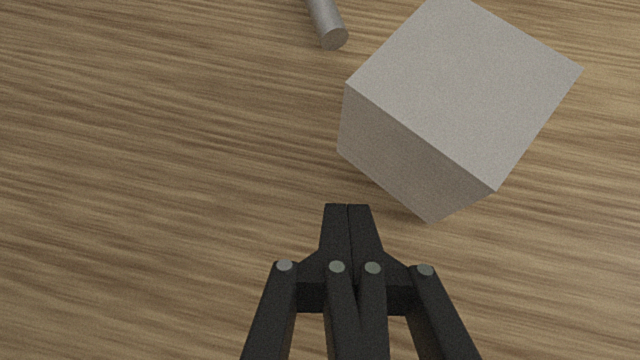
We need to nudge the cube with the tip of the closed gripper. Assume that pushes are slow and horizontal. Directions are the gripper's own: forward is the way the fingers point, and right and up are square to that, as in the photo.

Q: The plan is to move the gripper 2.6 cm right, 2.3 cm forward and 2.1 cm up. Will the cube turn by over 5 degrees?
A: No.
